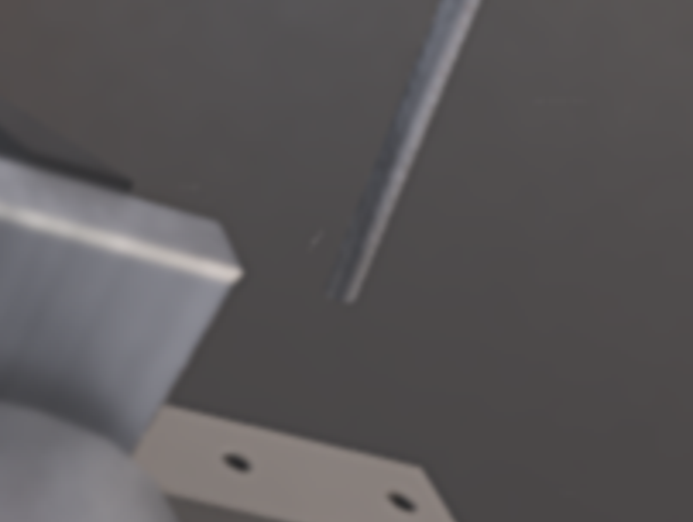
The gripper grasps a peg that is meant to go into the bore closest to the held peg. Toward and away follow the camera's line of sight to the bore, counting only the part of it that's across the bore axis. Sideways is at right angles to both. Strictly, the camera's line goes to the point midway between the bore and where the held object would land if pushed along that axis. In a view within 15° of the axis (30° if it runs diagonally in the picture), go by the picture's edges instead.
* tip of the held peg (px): (339, 293)
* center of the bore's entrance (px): (236, 460)
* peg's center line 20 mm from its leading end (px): (386, 179)
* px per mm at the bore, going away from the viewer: 3.1
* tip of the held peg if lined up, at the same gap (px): (329, 290)
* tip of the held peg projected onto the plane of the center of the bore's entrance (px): (244, 464)
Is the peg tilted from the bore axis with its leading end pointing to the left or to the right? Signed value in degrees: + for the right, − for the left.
5.5
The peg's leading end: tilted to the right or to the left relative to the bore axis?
right
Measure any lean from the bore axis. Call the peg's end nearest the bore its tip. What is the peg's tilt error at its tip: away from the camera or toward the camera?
The tip is off by 7.9° away from the camera.
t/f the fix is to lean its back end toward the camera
false
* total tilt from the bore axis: 9.6°
